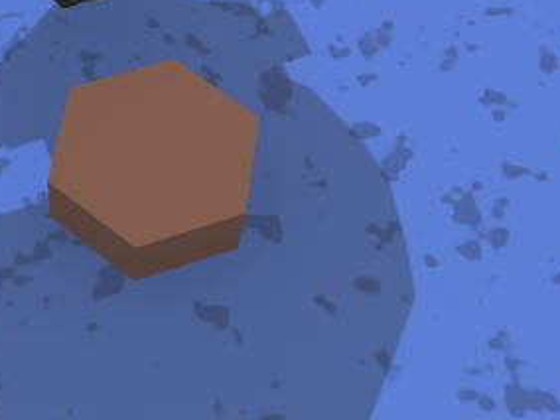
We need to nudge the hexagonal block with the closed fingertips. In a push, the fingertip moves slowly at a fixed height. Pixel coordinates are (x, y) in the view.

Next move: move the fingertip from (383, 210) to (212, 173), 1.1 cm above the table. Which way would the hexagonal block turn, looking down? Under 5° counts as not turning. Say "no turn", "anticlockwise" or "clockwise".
no turn
